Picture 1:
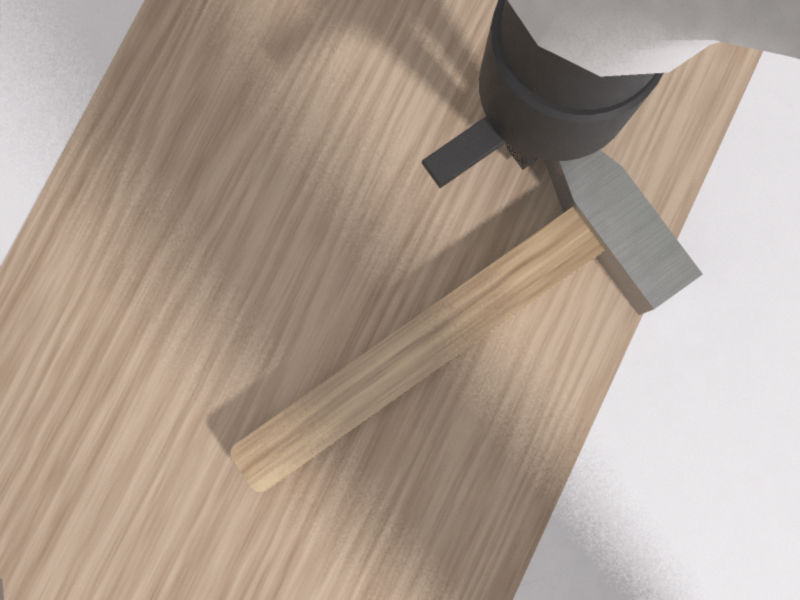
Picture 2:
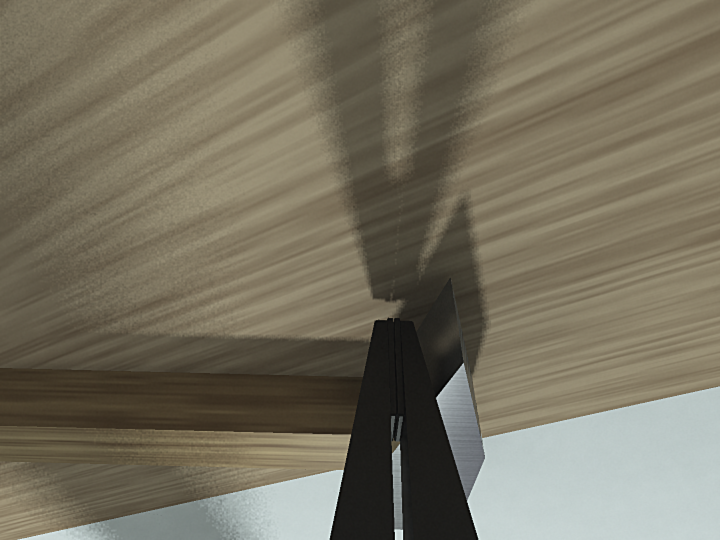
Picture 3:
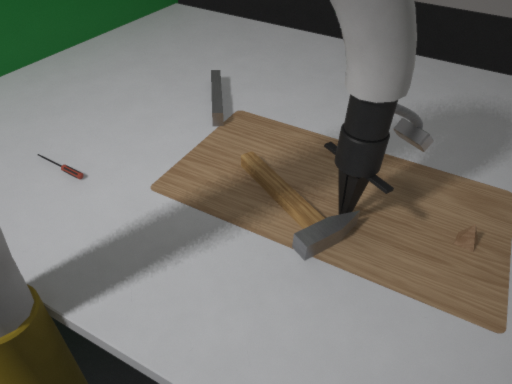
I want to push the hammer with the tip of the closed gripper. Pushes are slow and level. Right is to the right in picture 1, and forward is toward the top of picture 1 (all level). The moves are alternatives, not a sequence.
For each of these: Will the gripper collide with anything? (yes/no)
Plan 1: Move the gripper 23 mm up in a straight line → no
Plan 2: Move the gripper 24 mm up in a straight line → no
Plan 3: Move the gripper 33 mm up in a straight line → no
